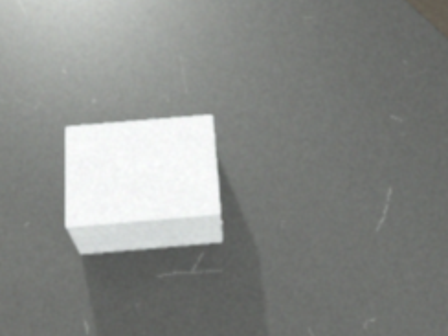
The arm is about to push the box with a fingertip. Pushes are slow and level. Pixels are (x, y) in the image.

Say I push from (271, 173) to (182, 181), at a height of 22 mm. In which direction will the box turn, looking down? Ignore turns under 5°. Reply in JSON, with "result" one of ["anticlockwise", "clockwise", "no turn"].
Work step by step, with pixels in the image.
In the image, it goes mostly left.
The center of mass is at (145, 185).
The push's line passes through the center of mass.
Pushing left, through the center of mass, slides it with almost no turn.
Answer: {"result": "no turn"}
